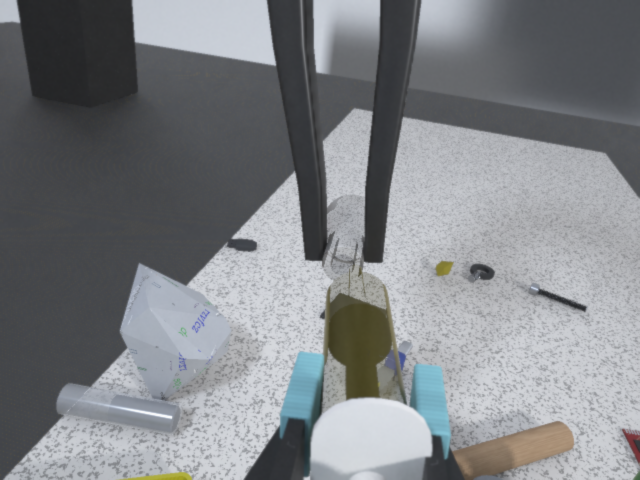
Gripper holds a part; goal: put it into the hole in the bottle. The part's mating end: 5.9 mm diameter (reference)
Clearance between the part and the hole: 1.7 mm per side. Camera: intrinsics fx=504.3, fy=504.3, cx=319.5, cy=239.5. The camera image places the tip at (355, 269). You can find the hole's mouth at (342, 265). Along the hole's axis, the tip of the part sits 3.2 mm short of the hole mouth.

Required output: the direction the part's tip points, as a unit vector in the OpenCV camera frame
[0.04, -0.39, 0.92]
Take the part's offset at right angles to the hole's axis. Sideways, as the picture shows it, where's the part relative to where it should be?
Too far right
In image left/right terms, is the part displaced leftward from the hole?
No
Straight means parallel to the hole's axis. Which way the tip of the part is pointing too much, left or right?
It points too much to the left.
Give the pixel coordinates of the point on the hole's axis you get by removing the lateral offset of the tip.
(341, 268)
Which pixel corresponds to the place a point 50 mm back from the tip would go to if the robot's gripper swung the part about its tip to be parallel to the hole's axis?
(343, 345)
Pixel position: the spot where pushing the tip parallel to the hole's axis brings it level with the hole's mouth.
(356, 266)
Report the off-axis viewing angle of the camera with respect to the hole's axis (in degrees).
26°
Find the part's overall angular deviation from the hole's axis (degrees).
6°
